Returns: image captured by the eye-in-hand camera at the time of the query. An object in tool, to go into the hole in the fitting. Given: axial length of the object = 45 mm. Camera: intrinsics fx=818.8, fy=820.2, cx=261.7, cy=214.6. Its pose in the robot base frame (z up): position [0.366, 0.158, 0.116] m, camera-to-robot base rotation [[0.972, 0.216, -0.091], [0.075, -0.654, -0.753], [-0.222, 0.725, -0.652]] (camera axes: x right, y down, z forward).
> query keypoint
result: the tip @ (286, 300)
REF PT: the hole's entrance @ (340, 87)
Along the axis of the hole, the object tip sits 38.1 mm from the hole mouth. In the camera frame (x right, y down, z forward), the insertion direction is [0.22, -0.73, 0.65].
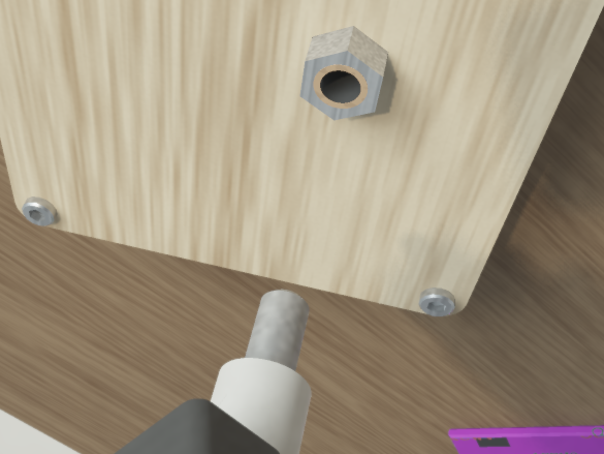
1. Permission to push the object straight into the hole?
Yes. It's lined up and straight, so push it straight in.

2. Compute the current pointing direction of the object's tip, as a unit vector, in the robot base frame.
[0.00, 0.00, -1.00]

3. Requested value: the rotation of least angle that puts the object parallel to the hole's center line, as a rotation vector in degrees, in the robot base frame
[0, 0, 0]

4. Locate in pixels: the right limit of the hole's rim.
(360, 92)

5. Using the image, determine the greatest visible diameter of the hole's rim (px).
41 px

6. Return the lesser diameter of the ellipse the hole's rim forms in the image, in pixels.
32 px

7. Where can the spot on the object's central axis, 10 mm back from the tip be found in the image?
(266, 376)

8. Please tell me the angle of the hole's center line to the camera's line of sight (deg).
39°

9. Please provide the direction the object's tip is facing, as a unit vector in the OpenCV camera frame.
[0.22, -0.73, 0.65]

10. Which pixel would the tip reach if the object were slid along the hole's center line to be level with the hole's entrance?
(341, 86)

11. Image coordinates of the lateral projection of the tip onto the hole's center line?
(285, 300)
